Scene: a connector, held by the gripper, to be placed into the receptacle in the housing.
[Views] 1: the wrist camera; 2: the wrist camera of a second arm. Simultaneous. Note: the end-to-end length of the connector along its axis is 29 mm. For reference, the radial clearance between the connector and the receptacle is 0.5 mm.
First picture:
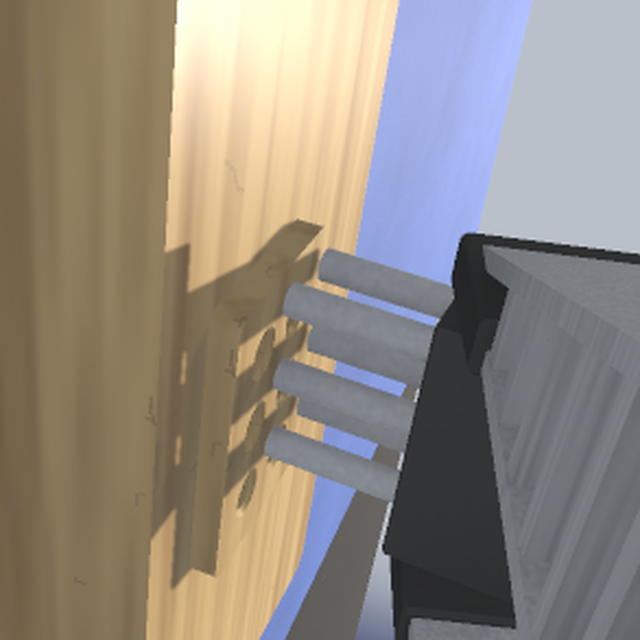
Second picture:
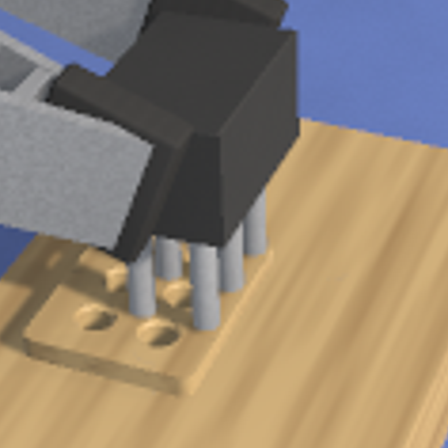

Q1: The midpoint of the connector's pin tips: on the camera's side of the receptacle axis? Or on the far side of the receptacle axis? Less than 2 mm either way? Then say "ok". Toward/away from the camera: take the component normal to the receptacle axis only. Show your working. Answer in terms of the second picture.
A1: The second picture: leading end at (200, 278), receptacle at (153, 287)
The first picture: leading end at (297, 354), receptacle at (270, 404)
Let g be the gap along the axis, d the offset away from the second picture's camera, and s the offset to the right in the second picture
s ≈ 5.6 mm
In the second picture it looks 1.0 mm out along the axis: 0.8 g + 0.6 d - 0.01 s = 1.0
In the first picture it looks 0.9 mm out along the axis: 0.97 g - 0.2 d + 0.12 s = 0.9
Solving: g = 0.5 mm, d = 1.1 mm
Answer: ok
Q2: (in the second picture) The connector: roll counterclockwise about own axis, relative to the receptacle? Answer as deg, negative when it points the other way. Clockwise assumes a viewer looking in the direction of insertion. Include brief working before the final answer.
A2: Across its leading end, its midline runs from (161, 271) to (239, 286)
Matched to the receptacle, that would run from (161, 271) to (239, 286)
So it's rolled about 0°
Answer: 0
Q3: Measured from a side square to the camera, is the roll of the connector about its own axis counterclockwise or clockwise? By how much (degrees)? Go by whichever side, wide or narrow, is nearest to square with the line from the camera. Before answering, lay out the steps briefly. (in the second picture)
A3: Across its leading end, its midline runs from (161, 271) to (239, 286)
Square to the camera, that would run from (157, 280) to (242, 276)
So it's rolled about 23° clockwise
Answer: Clockwise, 23°
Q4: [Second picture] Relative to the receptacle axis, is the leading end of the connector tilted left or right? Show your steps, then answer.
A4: Leading end at (200, 278)
20 mm back along its center line: (192, 135)
If it were straight, that would be at (201, 137)
The difference has a component of 9.0 px left
At about 8.8 px/mm, that's 9.0 / 8.8 = 1.0 mm
Its back end leans asin(1.0 / 20) = 3° that way, so its leading end points right
Answer: Right
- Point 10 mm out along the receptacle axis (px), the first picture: (370, 436)
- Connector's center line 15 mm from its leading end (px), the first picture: (444, 404)
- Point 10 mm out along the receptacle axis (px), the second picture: (152, 218)
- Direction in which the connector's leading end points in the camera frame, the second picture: [0.03, 0.82, 0.57]
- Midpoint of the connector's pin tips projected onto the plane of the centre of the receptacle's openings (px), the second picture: (200, 281)
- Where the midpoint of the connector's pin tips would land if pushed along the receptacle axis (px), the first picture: (292, 352)
